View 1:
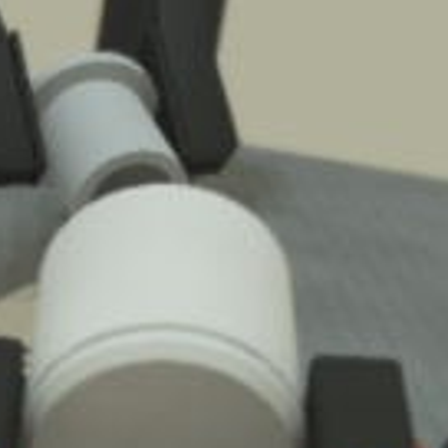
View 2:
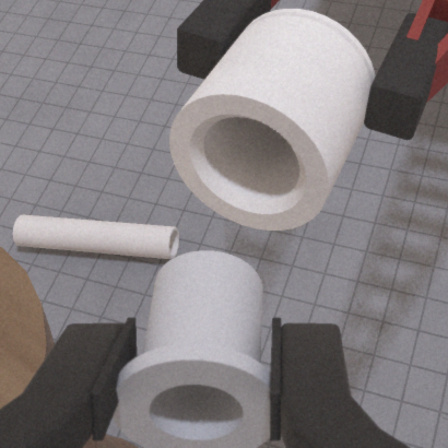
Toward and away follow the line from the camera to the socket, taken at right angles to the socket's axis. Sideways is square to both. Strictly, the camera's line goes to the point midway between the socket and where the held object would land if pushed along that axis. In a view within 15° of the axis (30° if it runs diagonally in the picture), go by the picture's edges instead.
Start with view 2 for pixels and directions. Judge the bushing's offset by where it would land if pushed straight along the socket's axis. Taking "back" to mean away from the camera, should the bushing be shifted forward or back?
forward
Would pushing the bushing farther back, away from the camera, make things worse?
Yes
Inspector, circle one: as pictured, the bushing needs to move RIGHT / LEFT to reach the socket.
Left
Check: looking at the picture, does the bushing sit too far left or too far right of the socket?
Too far right
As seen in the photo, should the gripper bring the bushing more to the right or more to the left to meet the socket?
It should bring it more to the left.
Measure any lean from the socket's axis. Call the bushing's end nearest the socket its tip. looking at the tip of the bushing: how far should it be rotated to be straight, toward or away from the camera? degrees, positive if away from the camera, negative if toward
-10.2°
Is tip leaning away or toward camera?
away
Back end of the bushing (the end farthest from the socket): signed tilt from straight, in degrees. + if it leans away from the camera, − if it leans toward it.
-10.2°
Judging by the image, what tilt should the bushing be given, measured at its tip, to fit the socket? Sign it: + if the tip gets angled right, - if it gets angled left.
18.0°
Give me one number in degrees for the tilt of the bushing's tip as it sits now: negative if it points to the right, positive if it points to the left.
+18.0°
